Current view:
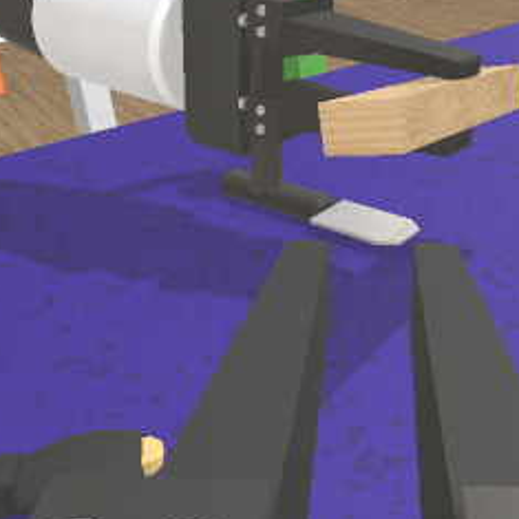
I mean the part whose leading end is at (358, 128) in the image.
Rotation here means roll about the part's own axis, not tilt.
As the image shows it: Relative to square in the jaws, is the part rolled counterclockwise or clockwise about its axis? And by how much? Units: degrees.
15° counterclockwise
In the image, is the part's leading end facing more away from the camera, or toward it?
toward
